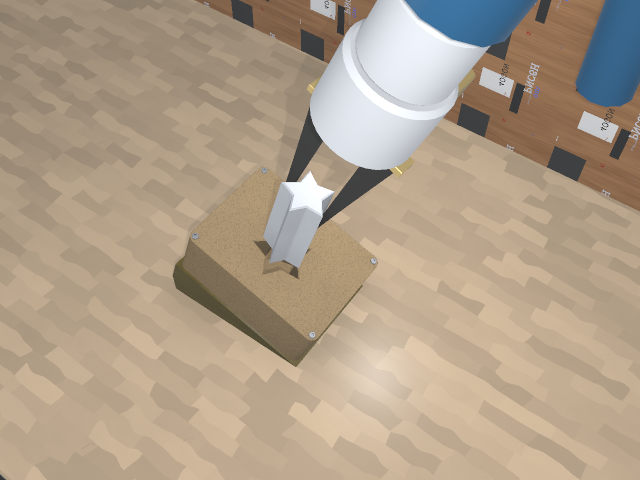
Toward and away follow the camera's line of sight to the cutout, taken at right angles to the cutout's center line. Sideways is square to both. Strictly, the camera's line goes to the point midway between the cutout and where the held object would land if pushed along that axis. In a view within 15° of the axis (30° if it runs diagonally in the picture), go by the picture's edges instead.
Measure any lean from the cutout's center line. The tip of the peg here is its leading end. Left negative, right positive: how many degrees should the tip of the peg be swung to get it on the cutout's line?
-3°
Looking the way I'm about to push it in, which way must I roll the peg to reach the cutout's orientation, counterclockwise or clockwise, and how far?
Counterclockwise, 3°.
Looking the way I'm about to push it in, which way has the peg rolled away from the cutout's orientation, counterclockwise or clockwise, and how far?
Clockwise, 3°.
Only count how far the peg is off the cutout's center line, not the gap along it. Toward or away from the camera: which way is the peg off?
Away from the camera
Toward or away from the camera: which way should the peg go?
Toward the camera
